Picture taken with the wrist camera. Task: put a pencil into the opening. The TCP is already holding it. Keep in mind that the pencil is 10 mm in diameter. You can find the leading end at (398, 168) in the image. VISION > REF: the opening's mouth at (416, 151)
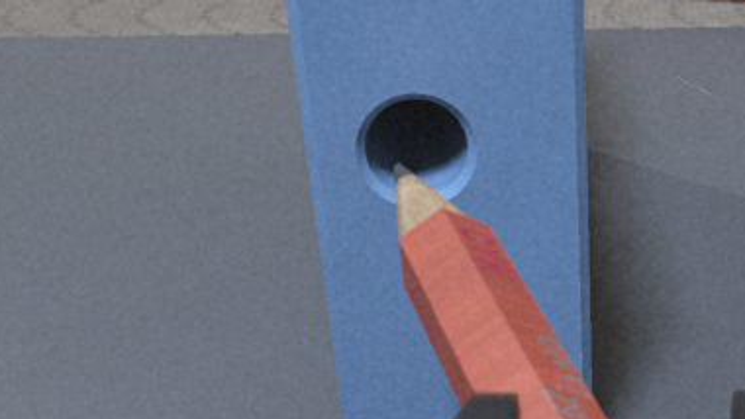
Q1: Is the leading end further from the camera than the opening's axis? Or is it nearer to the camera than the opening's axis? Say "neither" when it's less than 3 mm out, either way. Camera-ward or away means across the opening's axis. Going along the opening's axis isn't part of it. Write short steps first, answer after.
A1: Leading end at (398, 168), opening at (416, 151)
Gap along the axis ≈ 3.9 mm
Pushed straight in, it lands at (398, 152)
Its miss has a component of 0.9 px further from the camera
Scale that way ≈ 8.87 px/mm
Offset = 0.9 / 8.87 = 0.1 mm
Answer: neither

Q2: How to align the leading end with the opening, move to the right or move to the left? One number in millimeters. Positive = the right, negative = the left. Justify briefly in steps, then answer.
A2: Leading end at (398, 168), opening at (416, 151)
Gap along the axis ≈ 3.9 mm
Pushed straight in, it lands at (398, 152)
Its miss has a component of 18.6 px to the left
Scale that way ≈ 9.46 px/mm
Offset = 18.6 / 9.46 = 2.0 mm
Answer: 2.0

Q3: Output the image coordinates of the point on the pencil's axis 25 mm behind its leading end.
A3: (456, 275)

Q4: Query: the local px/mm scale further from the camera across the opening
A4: 8.9

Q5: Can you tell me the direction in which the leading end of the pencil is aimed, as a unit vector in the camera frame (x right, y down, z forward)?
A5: [-0.32, -0.57, 0.76]

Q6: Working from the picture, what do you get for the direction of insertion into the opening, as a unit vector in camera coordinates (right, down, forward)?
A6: [-0.12, -0.60, 0.79]

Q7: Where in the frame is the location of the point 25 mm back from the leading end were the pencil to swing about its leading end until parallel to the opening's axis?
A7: (401, 280)
